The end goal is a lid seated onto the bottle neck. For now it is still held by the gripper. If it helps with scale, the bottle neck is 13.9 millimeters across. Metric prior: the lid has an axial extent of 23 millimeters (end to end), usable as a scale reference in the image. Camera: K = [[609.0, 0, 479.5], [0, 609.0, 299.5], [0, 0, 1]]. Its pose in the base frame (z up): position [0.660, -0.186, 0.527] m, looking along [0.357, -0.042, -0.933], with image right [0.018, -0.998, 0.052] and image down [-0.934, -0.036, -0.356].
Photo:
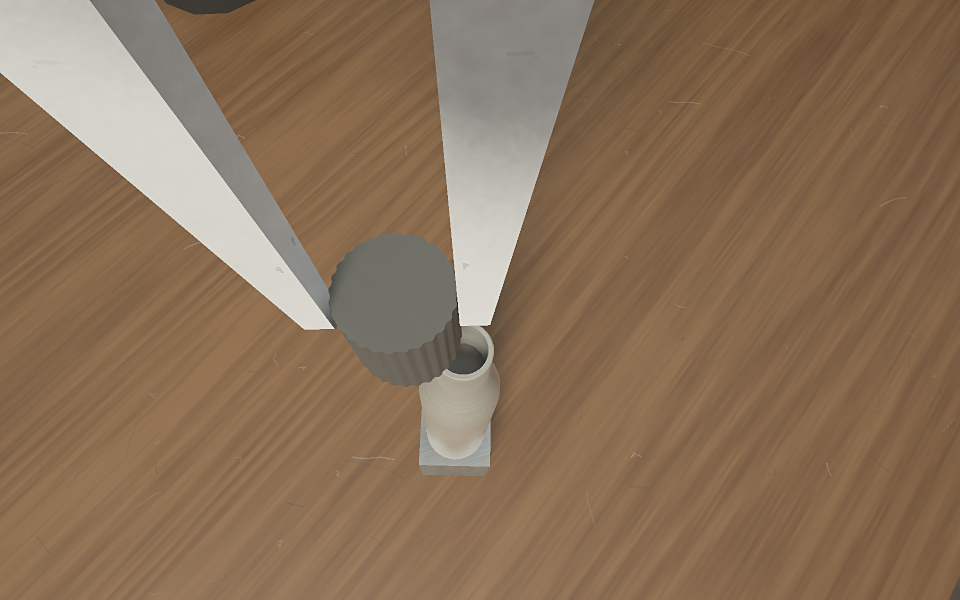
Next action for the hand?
Swing the lid's back end 3° to the right, pivoting on its leading end. Move the lid 11 mm to the right and 2 mm away from the viewer. Then push it straight on.
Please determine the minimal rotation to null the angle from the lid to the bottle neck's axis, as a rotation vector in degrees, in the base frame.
[3, 0, 0]
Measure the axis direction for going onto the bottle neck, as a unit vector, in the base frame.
[0.00, 0.00, -1.00]
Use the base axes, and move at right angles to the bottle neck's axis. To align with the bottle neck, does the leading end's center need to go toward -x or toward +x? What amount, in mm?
2 mm +x
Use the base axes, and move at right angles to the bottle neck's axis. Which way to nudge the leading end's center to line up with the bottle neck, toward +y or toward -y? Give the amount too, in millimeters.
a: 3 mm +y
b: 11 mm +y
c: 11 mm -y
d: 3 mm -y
c
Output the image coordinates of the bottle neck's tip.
[463, 349]
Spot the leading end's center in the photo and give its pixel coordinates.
[408, 334]
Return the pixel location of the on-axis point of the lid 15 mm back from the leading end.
[399, 308]
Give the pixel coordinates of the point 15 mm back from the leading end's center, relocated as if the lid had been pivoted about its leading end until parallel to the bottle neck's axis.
[403, 307]
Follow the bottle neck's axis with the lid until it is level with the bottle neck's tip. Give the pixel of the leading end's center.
[413, 358]
